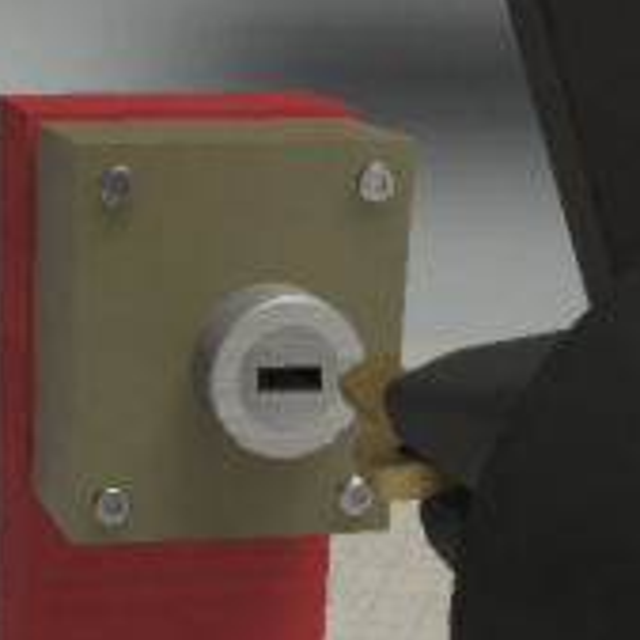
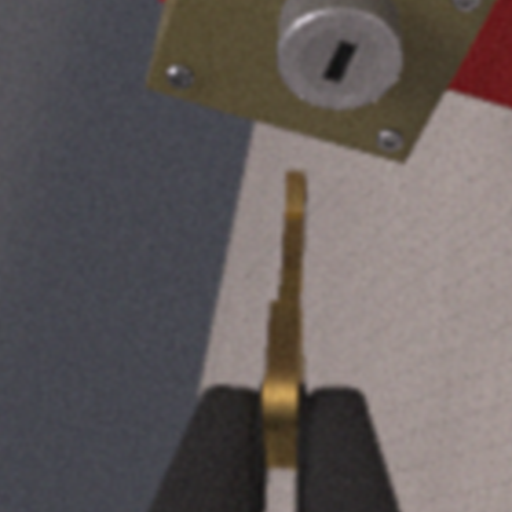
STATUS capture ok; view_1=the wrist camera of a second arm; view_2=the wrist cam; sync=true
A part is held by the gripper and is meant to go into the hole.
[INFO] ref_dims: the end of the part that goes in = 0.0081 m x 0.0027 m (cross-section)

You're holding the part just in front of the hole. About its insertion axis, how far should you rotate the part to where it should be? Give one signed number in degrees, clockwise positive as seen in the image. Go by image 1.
+21°

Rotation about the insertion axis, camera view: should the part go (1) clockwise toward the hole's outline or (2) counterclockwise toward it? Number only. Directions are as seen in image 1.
1

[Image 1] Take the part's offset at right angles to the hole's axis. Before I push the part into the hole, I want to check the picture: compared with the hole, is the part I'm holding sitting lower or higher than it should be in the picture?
higher
